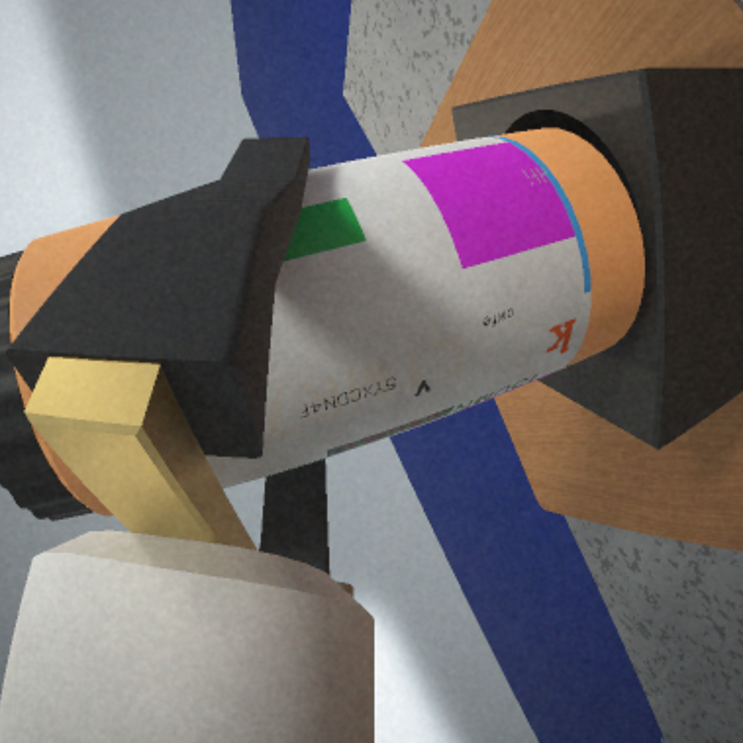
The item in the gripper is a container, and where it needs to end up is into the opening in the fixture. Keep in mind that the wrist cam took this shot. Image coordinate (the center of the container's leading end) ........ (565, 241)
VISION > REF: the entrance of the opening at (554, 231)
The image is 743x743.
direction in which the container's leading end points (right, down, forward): [0.93, -0.25, 0.28]
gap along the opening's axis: 2.6 mm
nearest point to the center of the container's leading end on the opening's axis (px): (547, 233)
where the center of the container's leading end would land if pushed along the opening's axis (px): (572, 239)

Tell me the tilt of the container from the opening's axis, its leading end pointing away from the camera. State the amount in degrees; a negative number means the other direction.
0

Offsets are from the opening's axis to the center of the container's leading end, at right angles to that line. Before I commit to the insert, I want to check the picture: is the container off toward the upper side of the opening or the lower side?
It's off toward the lower side in the picture.

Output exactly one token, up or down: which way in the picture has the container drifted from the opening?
down

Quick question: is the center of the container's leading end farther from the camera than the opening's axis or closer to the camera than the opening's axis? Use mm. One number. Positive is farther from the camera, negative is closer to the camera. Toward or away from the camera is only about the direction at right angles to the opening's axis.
-7.2

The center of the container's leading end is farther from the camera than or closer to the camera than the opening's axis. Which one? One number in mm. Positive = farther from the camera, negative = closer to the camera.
-7.2
